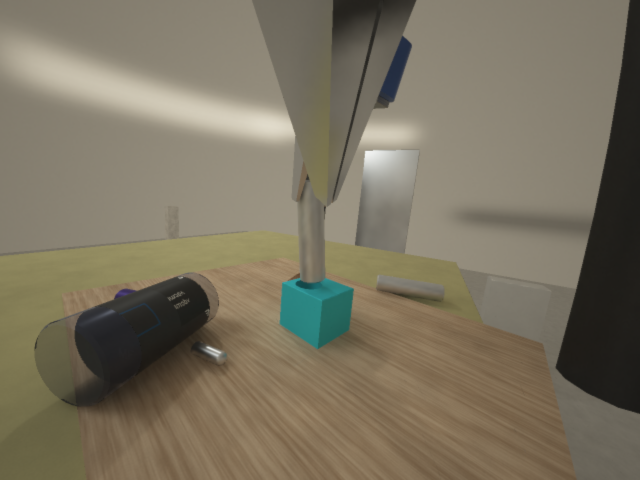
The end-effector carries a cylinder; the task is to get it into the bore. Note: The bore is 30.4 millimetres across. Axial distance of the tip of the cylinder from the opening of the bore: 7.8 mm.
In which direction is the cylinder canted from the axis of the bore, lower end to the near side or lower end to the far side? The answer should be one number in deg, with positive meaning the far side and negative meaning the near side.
1.7

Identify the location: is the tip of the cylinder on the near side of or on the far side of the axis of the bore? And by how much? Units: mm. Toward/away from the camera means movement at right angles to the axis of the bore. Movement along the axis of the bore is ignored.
Hard to tell from this view: somewhere between 15 mm to the near side and 1 mm to the near side. I'd look again from closer, or from another side.

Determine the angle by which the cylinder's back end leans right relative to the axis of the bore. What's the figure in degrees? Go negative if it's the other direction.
-6.3

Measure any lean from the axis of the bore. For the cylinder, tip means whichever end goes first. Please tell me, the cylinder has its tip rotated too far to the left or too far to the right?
Too far to the right.

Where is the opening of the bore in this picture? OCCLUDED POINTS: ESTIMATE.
(308, 284)

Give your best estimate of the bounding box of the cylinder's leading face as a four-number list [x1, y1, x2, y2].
[302, 275, 323, 283]

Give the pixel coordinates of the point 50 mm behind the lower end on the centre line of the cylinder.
(311, 234)

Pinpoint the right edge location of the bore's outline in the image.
(322, 285)

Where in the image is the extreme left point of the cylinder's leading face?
(301, 279)

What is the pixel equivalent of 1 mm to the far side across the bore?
0.3

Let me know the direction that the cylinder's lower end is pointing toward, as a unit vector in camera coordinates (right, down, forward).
[0.02, 0.98, 0.19]

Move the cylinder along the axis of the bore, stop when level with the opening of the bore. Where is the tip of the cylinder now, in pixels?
(312, 286)

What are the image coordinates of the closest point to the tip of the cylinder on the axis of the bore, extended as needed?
(309, 277)

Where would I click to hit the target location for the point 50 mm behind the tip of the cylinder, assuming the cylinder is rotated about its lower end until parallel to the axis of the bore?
(316, 234)
